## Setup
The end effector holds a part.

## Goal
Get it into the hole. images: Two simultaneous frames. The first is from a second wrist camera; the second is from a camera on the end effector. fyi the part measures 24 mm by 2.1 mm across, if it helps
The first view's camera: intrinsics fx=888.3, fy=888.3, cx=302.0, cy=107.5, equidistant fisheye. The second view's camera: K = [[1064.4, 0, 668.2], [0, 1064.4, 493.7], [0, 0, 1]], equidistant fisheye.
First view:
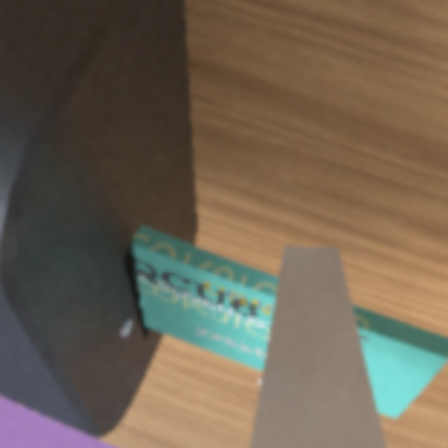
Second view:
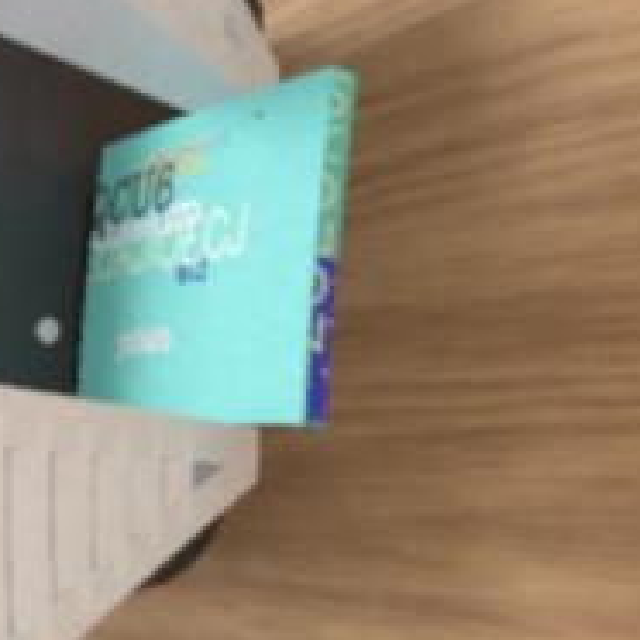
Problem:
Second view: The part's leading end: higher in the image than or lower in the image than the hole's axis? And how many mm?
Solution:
Higher, 4.4 mm

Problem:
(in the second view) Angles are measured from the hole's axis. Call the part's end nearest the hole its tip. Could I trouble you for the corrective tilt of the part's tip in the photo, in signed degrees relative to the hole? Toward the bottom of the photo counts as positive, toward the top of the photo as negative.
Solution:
+2°
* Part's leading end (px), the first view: x=141, y=280
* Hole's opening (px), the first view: x=141, y=292
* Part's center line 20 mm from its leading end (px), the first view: x=316, y=346
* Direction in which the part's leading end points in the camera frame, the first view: [-0.94, -0.33, 0.09]
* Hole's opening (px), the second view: x=92, y=336
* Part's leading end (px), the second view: x=96, y=283
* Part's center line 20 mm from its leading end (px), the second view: x=223, y=259
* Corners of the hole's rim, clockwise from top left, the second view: x=90, y=194, x=118, y=200, x=100, y=479, x=71, y=479
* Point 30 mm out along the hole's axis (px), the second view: x=302, y=294
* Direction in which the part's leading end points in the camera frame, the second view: [-0.86, -0.06, 0.51]
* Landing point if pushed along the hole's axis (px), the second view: x=93, y=284
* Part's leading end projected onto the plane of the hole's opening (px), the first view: x=136, y=278

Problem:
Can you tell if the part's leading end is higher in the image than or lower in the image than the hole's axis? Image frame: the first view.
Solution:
Higher

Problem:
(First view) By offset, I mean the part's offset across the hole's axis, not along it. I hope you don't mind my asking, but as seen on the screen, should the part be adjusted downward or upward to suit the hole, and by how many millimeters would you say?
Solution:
Downward, 1.2 mm
